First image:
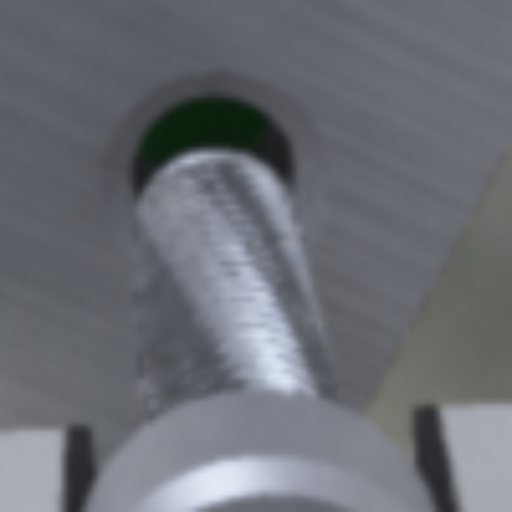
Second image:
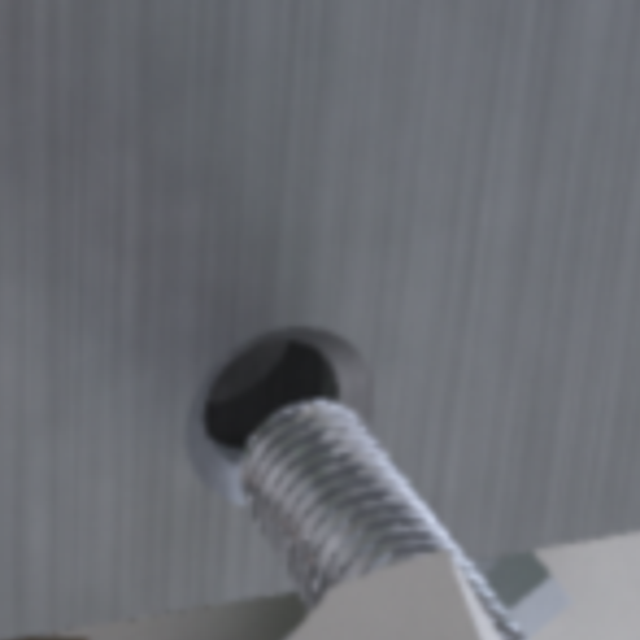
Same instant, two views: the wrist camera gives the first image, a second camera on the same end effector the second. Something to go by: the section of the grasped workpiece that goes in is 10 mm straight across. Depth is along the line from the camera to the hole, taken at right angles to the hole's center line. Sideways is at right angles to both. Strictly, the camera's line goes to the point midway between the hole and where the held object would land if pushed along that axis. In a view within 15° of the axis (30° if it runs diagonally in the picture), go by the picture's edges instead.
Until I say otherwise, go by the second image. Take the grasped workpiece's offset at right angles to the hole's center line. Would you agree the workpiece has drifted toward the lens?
Yes
